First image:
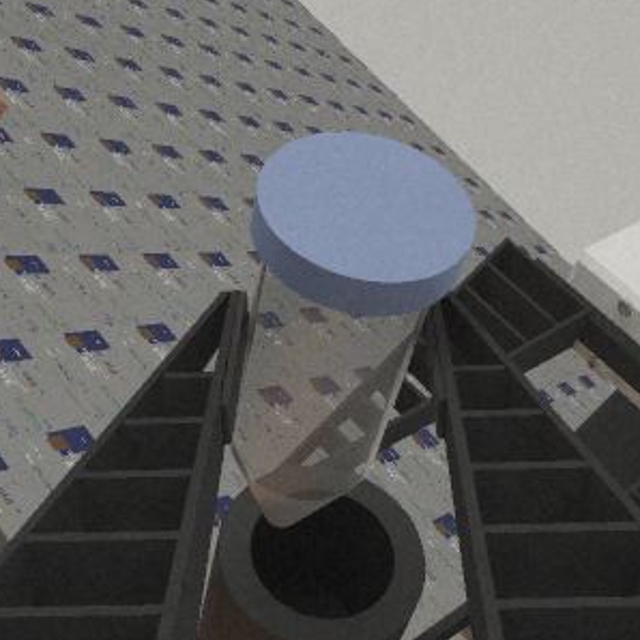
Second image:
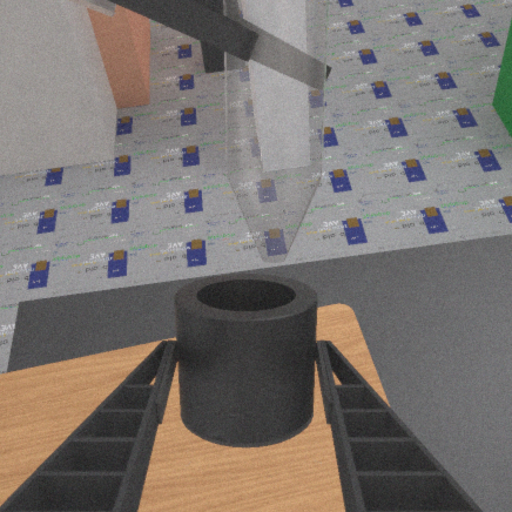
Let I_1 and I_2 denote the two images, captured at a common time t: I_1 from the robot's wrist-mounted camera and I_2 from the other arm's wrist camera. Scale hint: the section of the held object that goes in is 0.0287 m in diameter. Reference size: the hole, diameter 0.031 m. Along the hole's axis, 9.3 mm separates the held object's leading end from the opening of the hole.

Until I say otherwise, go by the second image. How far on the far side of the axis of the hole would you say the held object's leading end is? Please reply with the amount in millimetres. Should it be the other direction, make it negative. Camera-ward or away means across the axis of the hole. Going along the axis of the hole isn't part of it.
6.5
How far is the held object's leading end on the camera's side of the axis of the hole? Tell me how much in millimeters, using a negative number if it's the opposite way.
-6.5
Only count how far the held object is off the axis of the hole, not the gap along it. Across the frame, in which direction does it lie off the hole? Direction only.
right
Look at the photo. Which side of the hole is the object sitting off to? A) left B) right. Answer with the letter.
B
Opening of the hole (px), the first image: (323, 551)
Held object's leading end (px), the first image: (280, 512)
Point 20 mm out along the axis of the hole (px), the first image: (341, 498)
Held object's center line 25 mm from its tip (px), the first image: (301, 439)
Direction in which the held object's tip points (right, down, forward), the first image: [-0.17, 0.70, 0.69]
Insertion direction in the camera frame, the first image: [-0.17, 0.70, 0.69]
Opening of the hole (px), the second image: (246, 294)
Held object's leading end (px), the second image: (273, 259)
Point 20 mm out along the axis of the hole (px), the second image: (245, 231)
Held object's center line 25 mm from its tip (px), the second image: (274, 179)
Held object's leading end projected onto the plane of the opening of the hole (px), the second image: (273, 287)
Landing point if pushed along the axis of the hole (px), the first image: (274, 536)
